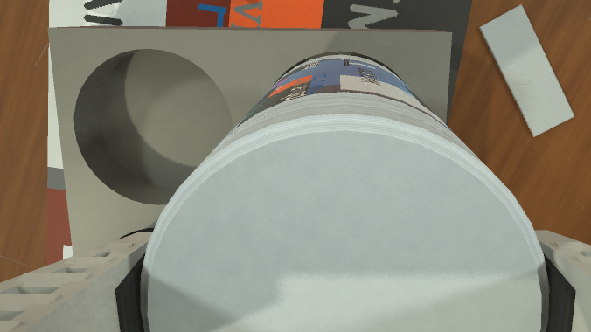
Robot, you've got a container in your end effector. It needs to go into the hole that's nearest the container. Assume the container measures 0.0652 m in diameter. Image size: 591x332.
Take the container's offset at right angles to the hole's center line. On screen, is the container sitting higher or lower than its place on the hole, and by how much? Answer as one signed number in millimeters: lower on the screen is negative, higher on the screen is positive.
+4.9 mm

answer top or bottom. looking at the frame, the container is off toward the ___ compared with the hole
top
